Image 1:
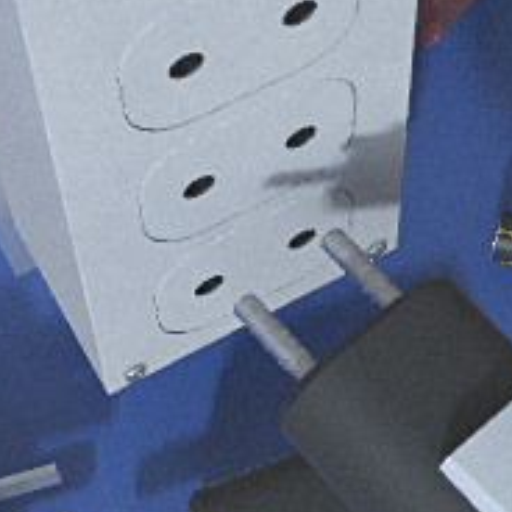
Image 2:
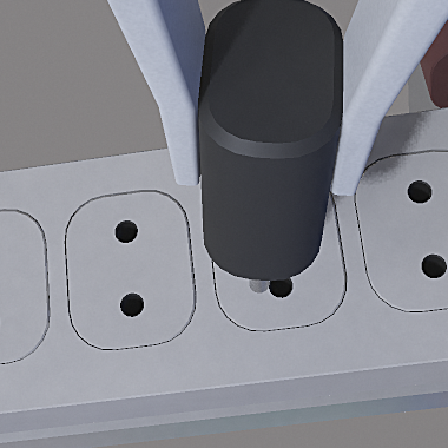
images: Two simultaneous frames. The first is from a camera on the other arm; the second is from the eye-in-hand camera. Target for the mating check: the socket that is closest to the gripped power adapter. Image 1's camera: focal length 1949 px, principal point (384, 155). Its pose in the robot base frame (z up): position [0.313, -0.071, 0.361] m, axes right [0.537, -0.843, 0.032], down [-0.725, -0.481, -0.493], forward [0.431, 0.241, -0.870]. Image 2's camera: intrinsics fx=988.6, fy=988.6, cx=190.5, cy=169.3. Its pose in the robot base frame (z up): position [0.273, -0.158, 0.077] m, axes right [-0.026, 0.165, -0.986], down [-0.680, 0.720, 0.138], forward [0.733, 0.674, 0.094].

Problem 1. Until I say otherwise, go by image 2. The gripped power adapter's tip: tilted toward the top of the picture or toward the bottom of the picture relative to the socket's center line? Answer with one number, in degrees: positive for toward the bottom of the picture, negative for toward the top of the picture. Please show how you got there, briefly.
Tip at (261, 247)
50 mm back along its center line: (269, 116)
If it were straight, that would be at (242, 174)
The difference has a component of 60.3 px toward the top of the picture
At about 5.16 px/mm, that's 60.3 / 5.16 = 11.7 mm
Its rear end leans asin(11.7 / 50) = 14° that way, so its tip points toward the bottom of the picture
Final answer: 14

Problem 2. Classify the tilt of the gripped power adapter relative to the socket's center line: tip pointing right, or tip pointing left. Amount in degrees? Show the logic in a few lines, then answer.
Tip at (261, 247)
50 mm back along its center line: (269, 116)
If it were straight, that would be at (242, 174)
The difference has a component of 28.0 px right
At about 5.52 px/mm, that's 28.0 / 5.52 = 5.1 mm
Its rear end leans asin(5.1 / 50) = 6° that way, so its tip points left
Final answer: Left, 6°

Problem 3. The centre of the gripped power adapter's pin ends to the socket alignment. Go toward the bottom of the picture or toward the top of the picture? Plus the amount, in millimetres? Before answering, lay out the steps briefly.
Tip at (261, 247), socket at (275, 248)
Gap along the axis ≈ 20.9 mm
Pushed straight in, it lands at (267, 269)
Its miss has a component of 20.6 px toward the bottom of the picture
Scale that way ≈ 3.95 px/mm
Offset = 20.6 / 3.95 = 5.2 mm
Final answer: Up, 5.2 mm

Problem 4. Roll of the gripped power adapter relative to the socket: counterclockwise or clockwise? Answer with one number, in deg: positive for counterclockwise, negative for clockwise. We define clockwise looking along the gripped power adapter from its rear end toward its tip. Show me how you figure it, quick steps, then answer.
Across its tip, its midline runs from (252, 246) to (270, 247)
Matched to the socket, that would run from (252, 248) to (270, 246)
So it's rolled about 10° clockwise
Final answer: -10

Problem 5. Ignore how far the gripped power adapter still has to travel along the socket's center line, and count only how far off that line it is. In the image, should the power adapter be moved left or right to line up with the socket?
Right

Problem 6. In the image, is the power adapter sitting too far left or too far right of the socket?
Left
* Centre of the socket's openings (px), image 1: (250, 162)
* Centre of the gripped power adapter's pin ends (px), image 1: (285, 267)
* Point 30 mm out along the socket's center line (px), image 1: (341, 306)
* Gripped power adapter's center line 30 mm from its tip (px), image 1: (415, 405)
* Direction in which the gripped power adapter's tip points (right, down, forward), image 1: [-0.68, -0.70, 0.23]
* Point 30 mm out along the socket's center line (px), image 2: (268, 213)
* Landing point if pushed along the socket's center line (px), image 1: (223, 166)

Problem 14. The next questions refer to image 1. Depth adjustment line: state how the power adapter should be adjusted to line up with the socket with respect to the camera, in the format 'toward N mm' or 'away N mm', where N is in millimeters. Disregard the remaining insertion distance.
away 3.8 mm
